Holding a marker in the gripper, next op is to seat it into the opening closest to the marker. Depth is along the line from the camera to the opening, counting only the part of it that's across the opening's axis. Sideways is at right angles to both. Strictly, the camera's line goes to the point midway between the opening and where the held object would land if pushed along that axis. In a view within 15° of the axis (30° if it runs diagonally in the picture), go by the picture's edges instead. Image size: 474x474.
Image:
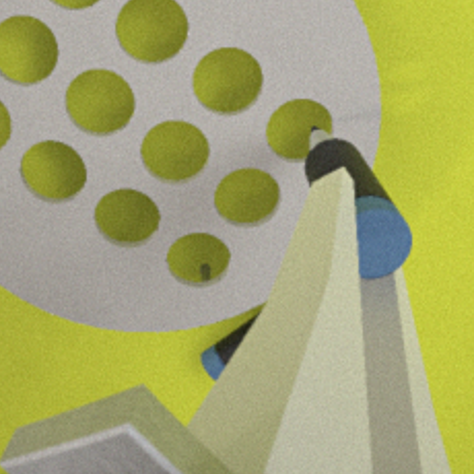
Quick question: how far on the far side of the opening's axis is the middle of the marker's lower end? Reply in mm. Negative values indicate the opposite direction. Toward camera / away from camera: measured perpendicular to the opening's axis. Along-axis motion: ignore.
-0.5
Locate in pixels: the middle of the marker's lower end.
(313, 128)
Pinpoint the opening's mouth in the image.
(300, 131)
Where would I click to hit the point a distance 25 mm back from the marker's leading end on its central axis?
(324, 148)
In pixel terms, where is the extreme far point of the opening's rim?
(314, 159)
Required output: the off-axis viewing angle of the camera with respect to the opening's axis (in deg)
23°
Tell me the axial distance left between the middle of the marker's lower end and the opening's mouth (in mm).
4.4 mm
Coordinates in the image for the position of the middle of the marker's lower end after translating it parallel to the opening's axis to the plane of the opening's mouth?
(311, 124)
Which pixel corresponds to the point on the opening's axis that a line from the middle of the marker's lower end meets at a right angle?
(302, 135)
